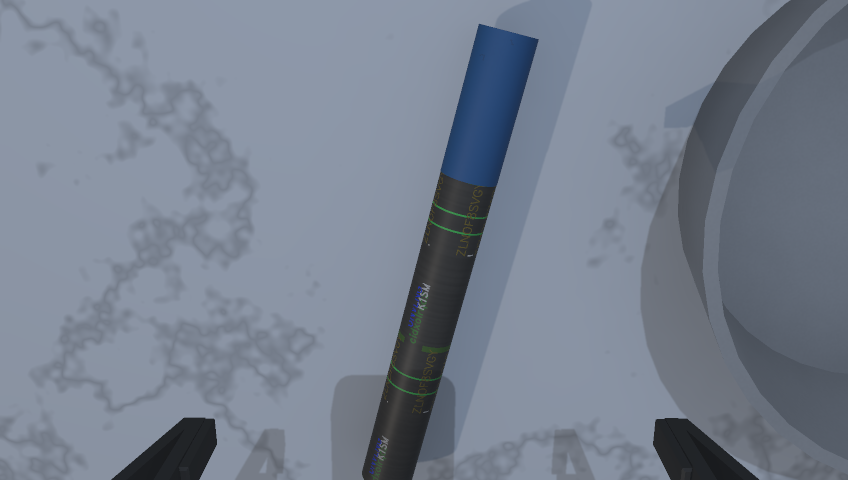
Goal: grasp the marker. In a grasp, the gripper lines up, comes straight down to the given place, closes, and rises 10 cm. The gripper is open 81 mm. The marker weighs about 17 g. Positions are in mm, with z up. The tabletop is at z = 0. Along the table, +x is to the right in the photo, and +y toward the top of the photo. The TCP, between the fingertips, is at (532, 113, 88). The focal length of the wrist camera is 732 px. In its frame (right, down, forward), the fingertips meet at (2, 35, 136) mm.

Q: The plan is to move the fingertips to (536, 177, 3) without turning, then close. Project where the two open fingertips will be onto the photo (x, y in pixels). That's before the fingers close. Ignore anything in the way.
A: (298, 51) and (599, 50)

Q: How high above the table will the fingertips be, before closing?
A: 3 mm

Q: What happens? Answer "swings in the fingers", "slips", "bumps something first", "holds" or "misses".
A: holds

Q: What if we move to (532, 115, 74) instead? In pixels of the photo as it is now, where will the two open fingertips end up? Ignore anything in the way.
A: (235, 385) and (634, 386)

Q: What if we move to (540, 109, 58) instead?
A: (291, 375) and (650, 376)
